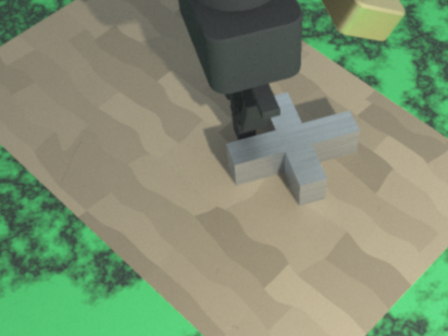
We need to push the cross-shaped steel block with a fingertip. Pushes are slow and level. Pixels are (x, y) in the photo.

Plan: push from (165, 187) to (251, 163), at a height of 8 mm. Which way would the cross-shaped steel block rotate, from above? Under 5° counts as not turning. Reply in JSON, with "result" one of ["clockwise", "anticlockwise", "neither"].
{"result": "neither"}

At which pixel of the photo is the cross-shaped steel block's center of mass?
(293, 148)

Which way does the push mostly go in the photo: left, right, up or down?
right
